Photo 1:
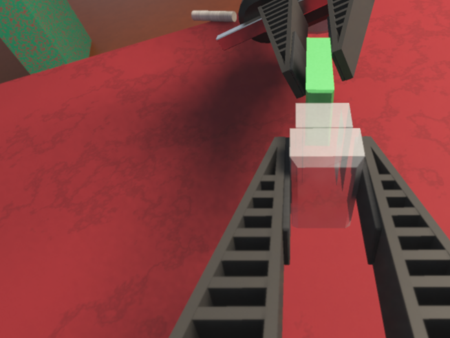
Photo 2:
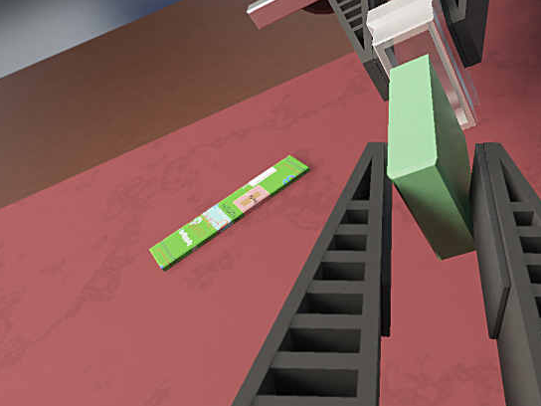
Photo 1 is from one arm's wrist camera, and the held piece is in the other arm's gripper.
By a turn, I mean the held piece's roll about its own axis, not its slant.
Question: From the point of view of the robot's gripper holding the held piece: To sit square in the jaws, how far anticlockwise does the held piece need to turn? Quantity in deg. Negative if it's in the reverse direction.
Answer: -25
